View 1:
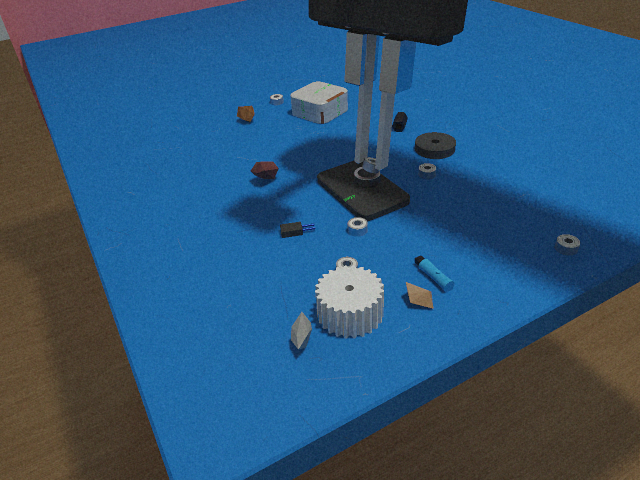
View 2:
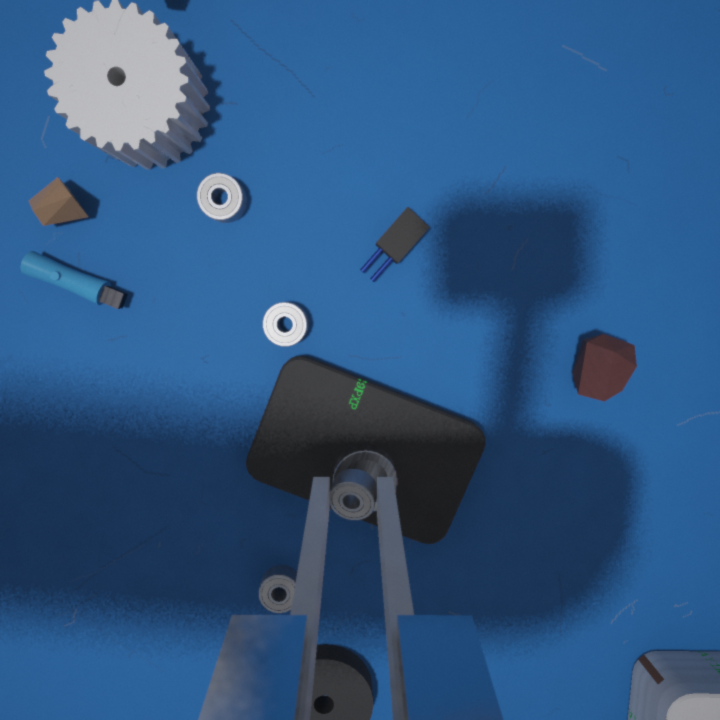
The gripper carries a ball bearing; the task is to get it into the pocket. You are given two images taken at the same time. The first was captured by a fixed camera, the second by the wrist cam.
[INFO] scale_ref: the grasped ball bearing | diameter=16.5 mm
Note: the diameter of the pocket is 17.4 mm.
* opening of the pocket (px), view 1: (367, 172)
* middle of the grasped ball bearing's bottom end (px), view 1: (370, 168)
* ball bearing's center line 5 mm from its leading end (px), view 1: (372, 163)
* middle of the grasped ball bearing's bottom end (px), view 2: (355, 487)
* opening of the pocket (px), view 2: (365, 482)
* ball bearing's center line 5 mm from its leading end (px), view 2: (352, 496)
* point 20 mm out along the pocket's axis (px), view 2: (366, 504)
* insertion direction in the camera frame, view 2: [-0.01, -0.12, 0.99]
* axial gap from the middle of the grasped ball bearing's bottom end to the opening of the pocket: 5 mm
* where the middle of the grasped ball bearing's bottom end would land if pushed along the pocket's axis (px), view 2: (355, 482)
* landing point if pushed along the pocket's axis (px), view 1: (370, 173)
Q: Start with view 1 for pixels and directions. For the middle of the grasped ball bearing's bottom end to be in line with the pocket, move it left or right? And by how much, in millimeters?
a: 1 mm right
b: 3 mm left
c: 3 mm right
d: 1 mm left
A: b
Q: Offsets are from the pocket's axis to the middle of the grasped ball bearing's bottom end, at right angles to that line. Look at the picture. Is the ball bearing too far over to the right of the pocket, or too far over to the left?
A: right
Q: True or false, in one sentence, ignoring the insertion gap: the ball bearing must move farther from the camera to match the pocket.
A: True, it must move farther from the camera.
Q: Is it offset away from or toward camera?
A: Toward
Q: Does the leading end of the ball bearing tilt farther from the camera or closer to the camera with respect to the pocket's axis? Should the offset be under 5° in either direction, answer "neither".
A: closer
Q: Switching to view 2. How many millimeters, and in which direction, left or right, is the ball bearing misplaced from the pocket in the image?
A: 4 mm, left
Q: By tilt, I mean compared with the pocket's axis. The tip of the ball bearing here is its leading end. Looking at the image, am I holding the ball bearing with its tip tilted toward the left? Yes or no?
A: No
